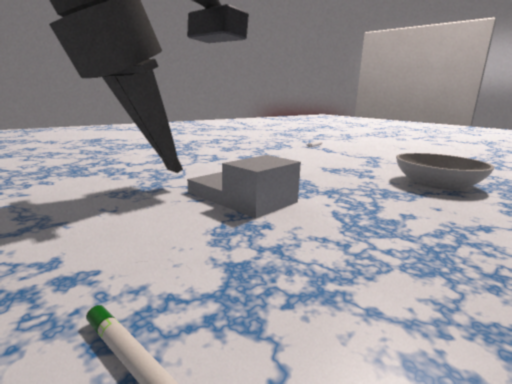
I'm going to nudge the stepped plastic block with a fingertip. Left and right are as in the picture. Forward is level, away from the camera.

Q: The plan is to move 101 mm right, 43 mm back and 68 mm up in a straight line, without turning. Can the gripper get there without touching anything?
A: Yes.
